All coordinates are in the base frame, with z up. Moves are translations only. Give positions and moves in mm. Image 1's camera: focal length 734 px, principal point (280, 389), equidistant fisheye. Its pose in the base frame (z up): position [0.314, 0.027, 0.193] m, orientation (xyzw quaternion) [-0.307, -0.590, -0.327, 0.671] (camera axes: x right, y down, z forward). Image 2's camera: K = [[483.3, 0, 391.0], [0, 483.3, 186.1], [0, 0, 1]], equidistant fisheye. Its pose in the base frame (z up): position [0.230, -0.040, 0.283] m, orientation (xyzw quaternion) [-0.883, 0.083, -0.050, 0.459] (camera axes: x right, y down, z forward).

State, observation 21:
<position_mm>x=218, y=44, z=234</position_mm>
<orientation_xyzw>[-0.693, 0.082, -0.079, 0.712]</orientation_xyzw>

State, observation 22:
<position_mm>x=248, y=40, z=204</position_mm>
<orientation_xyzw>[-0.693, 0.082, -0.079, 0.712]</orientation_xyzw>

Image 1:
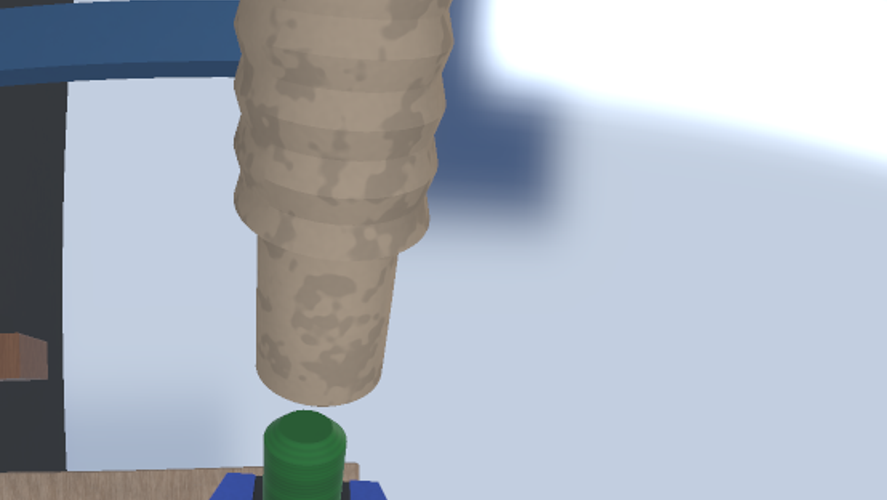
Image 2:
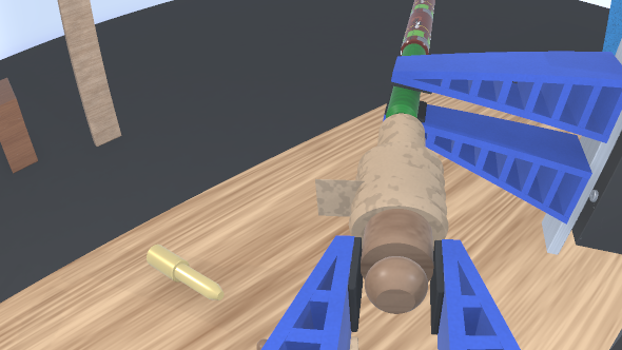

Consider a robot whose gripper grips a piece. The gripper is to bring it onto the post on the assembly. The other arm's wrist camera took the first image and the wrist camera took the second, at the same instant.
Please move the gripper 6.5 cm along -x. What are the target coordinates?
x=183, y=40, z=204

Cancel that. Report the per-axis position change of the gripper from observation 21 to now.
x=30, y=-4, z=-30
